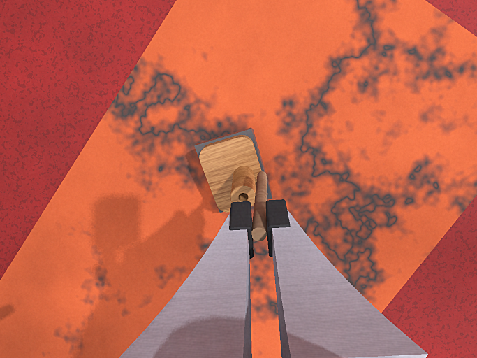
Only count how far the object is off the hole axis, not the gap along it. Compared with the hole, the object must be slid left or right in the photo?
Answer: Left

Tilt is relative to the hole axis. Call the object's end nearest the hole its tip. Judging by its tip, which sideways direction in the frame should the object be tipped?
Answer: Left

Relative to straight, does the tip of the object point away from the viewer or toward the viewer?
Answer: away

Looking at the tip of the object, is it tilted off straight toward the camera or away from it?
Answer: Away

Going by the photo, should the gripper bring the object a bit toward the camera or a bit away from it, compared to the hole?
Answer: A bit away from the camera, 16.0 mm.
